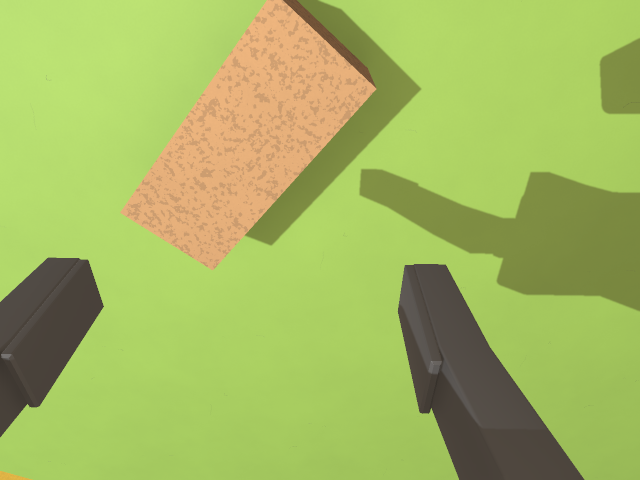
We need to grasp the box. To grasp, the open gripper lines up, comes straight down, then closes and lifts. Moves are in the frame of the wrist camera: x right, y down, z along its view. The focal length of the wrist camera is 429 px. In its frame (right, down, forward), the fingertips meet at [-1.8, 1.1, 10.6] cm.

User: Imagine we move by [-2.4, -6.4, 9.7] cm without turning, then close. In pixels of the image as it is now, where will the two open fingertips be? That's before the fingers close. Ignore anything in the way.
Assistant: [152, 127] and [310, 129]

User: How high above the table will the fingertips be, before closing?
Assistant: 1.9 cm

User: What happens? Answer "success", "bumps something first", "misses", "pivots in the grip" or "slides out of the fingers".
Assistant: bumps something first
